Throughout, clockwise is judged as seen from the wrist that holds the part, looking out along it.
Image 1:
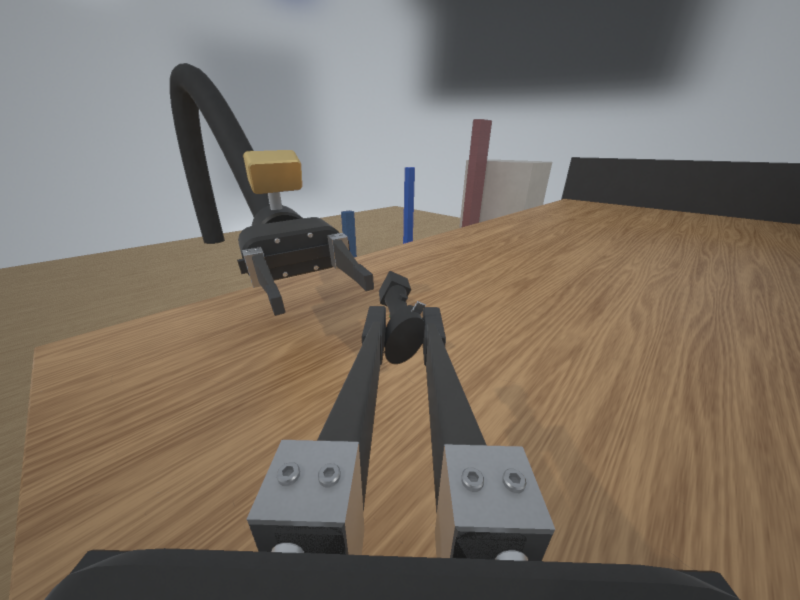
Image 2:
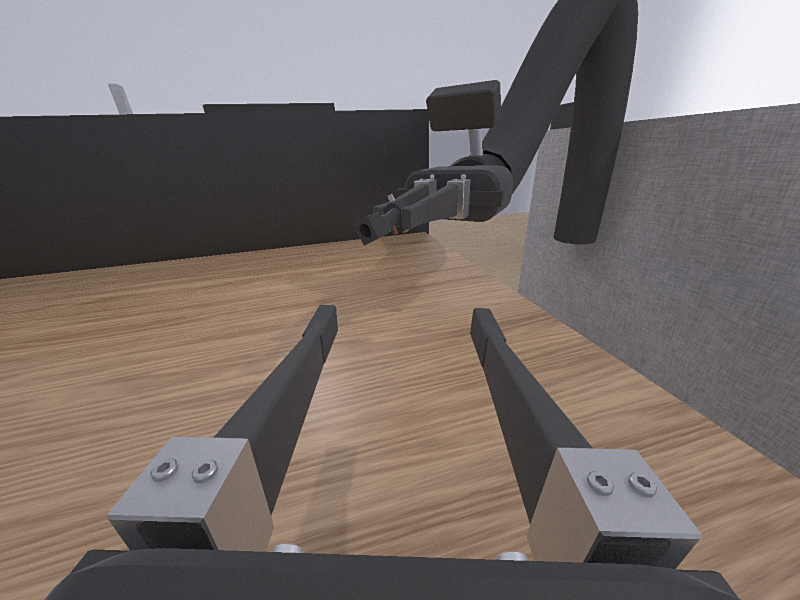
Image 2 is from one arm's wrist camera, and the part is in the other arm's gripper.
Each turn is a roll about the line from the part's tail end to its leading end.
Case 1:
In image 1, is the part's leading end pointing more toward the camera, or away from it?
away

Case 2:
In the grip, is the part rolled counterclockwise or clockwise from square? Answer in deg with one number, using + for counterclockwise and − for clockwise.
-26

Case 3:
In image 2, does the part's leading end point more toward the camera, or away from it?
toward
